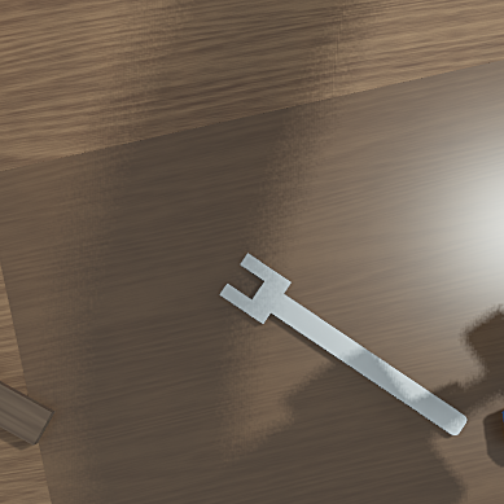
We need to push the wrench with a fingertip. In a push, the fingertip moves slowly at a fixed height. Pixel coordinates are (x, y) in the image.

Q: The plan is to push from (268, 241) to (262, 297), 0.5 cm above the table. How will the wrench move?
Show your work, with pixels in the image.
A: In the image, it goes mostly down.
The center of mass is at (336, 343).
The push's line passes left of the center of mass.
Pushing down, left of the center of mass, turns it counterclockwise.
Answer: It slides, and turns counterclockwise by about 15° (seen from above).
